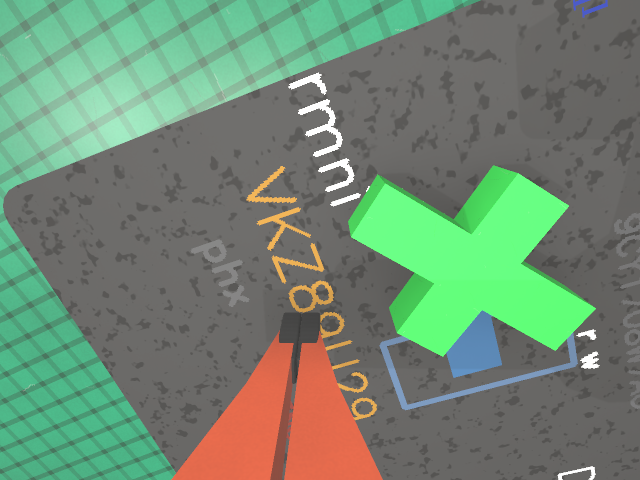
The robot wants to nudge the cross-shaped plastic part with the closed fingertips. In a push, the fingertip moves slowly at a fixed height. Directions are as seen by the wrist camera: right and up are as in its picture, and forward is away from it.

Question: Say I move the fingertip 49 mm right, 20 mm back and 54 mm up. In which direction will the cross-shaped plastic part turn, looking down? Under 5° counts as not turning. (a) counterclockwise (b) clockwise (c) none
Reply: b

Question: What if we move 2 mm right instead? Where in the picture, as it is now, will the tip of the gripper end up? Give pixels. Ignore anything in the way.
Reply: [306, 323]

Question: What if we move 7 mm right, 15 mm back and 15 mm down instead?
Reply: [319, 377]
